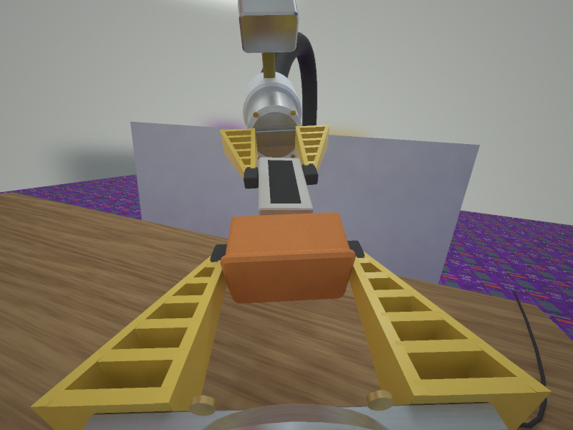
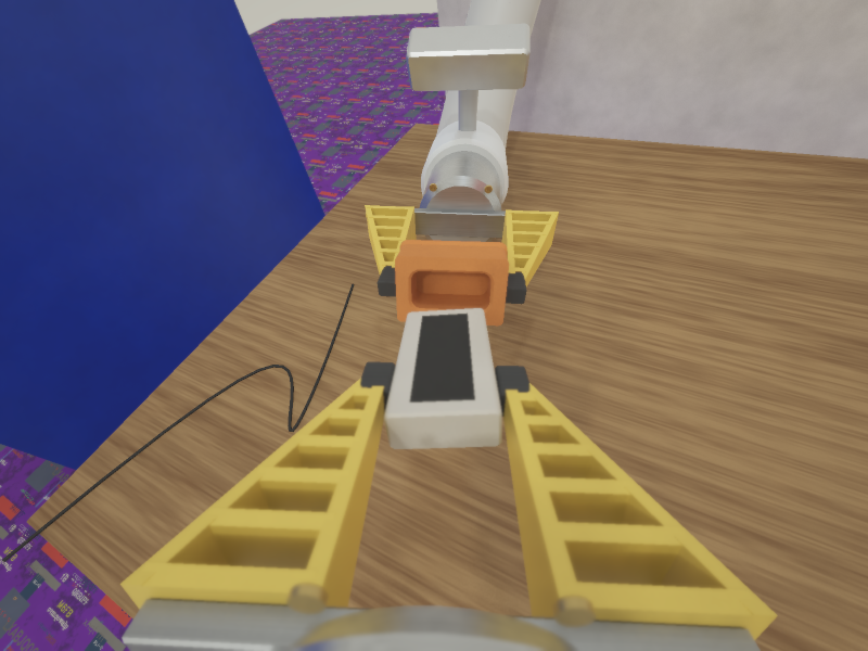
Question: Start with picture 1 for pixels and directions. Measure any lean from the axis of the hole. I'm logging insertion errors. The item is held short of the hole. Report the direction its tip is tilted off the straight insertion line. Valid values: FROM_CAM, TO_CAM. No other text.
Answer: TO_CAM
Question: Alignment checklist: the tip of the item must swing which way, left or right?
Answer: left
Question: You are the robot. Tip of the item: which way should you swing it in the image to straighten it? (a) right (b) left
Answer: b
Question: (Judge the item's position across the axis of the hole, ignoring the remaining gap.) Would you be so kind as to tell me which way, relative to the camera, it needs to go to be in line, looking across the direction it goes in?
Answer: Toward the camera
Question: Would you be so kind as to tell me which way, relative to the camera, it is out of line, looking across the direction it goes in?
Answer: Away from the camera
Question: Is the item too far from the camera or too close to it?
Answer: Too far from the camera, by 6.2 mm.
